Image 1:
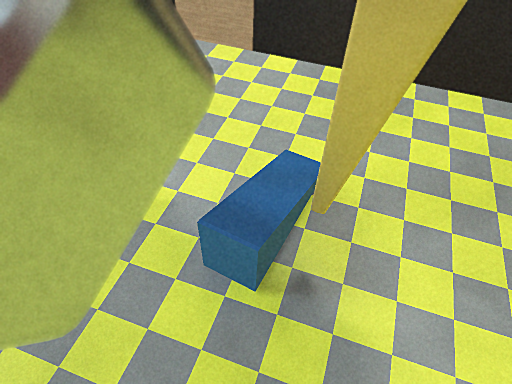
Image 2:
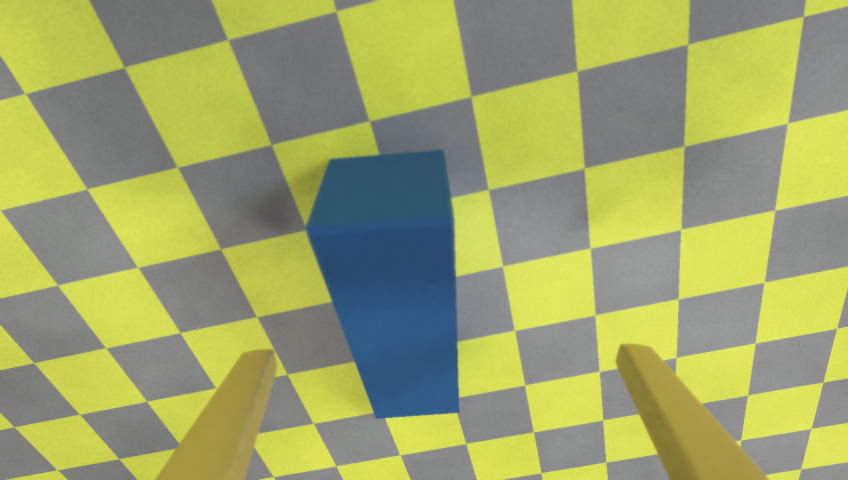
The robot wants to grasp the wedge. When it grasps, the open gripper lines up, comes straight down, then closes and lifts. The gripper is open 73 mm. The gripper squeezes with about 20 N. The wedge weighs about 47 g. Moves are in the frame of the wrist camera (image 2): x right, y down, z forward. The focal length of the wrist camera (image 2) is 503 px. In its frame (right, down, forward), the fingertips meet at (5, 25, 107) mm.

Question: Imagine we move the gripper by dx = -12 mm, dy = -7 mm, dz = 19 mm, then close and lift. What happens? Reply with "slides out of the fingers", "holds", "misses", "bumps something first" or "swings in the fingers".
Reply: holds
